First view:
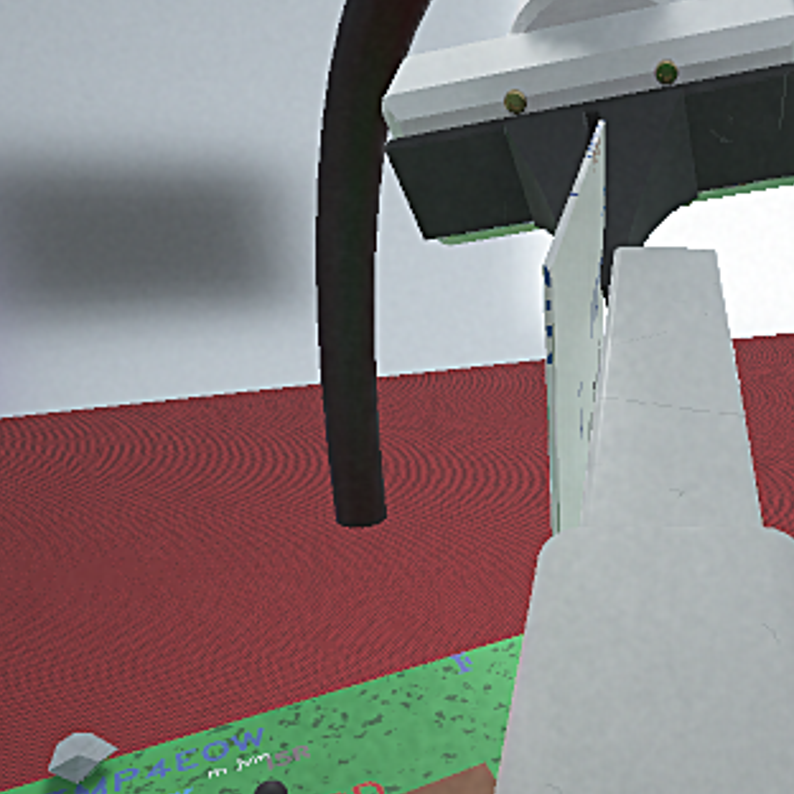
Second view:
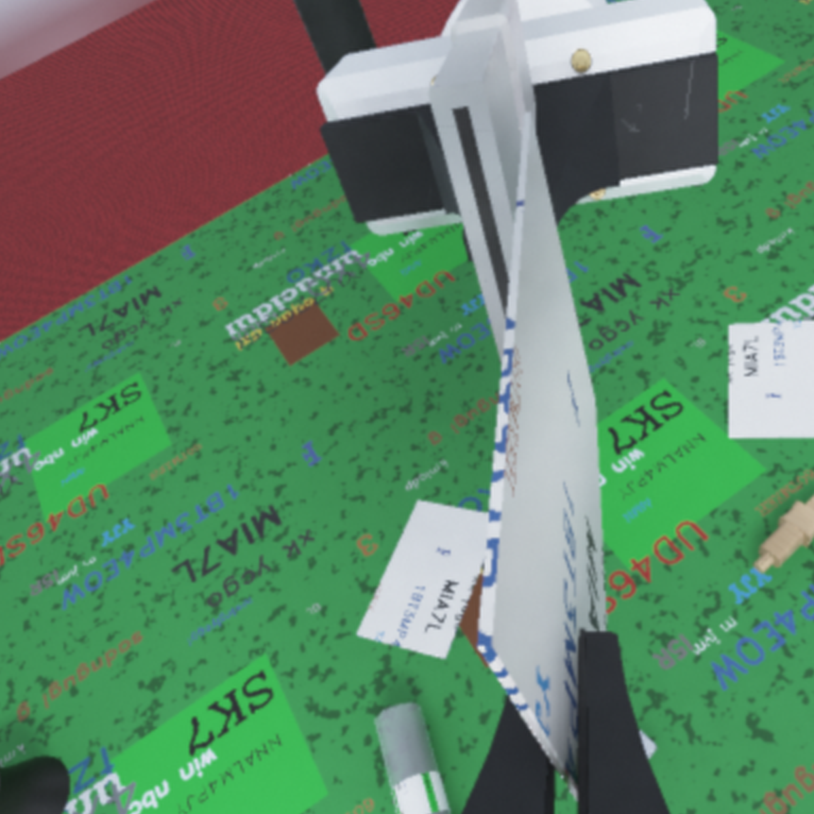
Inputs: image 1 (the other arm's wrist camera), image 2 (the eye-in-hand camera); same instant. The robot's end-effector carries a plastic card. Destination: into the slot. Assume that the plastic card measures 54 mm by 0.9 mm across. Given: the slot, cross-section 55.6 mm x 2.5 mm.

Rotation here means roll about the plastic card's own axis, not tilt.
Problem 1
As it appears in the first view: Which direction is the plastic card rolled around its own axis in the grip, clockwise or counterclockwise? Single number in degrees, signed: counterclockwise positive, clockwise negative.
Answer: -13
